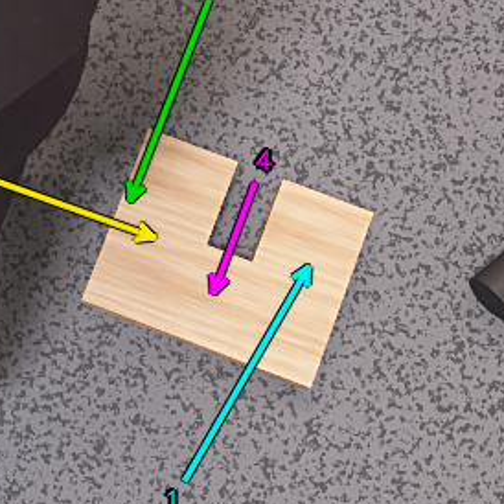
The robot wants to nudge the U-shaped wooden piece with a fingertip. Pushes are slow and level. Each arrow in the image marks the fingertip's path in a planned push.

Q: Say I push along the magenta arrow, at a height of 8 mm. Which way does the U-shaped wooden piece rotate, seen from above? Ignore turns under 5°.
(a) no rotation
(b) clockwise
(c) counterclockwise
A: a
